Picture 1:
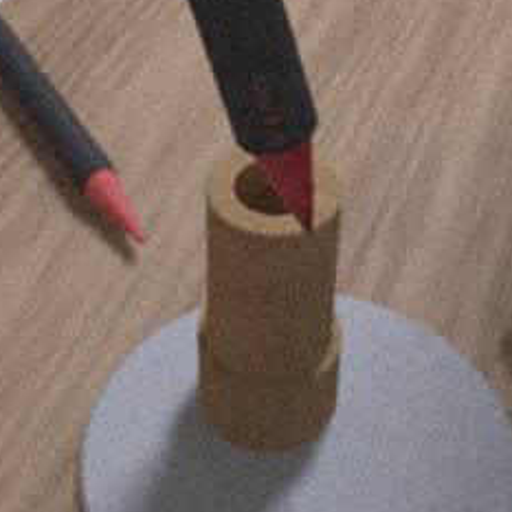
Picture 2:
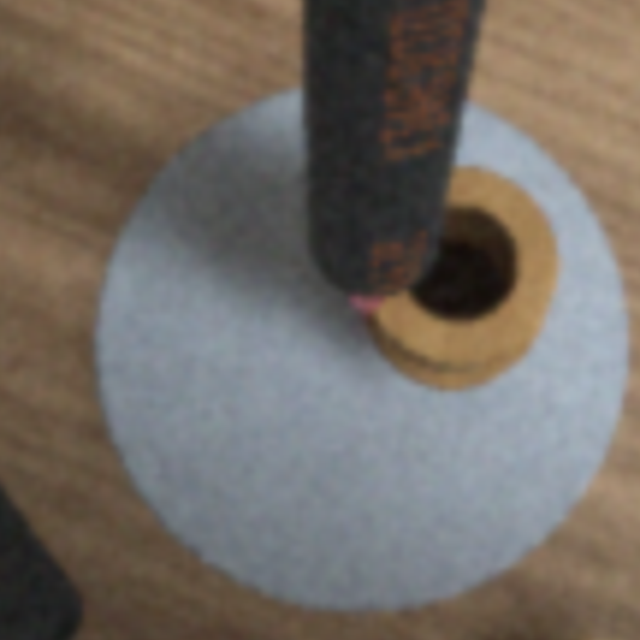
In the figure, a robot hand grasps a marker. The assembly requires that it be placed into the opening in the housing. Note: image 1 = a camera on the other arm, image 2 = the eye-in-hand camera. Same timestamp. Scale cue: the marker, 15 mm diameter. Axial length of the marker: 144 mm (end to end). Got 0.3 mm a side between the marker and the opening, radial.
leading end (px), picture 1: (309, 231)
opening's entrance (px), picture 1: (274, 187)
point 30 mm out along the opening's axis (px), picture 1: (277, 60)
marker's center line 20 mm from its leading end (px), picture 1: (282, 146)
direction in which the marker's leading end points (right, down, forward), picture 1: [0.26, 0.82, 0.51]
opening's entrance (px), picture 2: (459, 263)
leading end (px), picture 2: (366, 310)
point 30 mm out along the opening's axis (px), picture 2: (465, 232)
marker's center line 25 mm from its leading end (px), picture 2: (373, 233)
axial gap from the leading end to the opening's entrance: 0.3 mm
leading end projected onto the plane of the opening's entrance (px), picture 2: (366, 310)
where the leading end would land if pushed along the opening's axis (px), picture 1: (309, 232)
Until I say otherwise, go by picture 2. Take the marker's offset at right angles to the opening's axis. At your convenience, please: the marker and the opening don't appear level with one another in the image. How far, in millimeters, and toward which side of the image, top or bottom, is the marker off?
Toward the bottom, 6.2 mm
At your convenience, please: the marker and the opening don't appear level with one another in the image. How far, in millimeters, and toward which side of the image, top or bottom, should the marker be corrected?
Toward the top, 6.2 mm
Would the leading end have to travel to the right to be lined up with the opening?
yes
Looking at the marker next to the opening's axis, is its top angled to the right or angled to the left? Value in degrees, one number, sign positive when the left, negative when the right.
-4
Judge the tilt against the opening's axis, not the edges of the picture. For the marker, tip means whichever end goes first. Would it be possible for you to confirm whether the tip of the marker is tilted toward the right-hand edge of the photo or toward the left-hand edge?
It is tilted toward the left-hand edge.
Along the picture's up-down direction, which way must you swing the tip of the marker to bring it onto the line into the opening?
Upward
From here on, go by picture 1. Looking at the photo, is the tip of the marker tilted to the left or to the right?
To the right.
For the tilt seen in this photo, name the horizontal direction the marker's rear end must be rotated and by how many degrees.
Right, 16°
